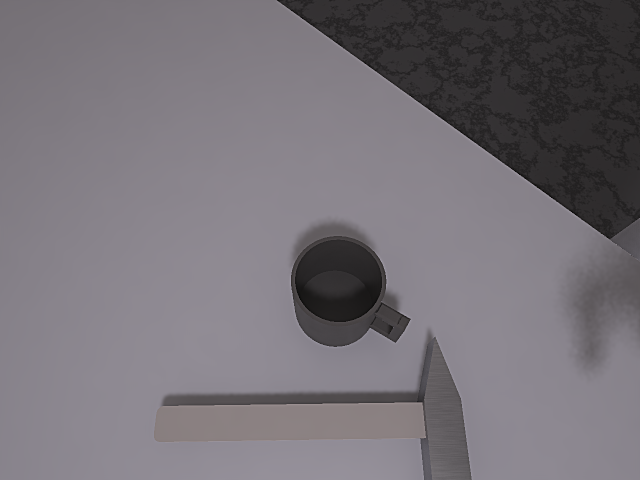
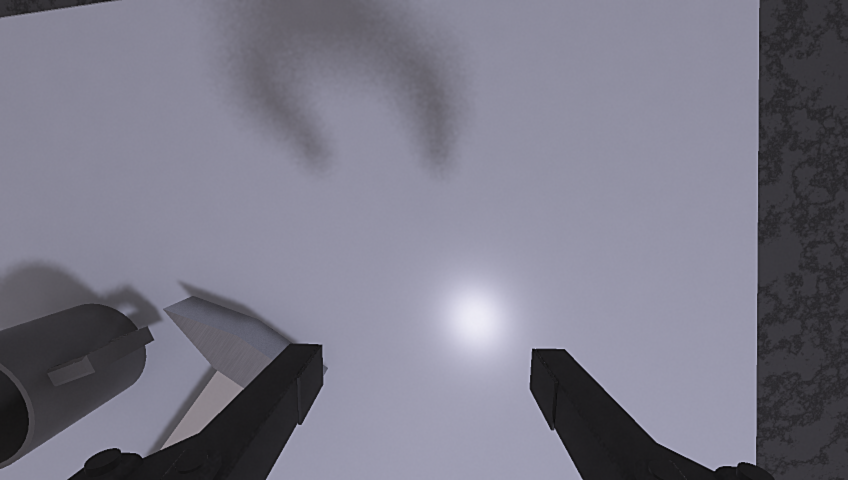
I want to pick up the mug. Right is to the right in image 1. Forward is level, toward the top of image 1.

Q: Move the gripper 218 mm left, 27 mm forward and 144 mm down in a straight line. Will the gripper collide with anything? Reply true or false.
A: true
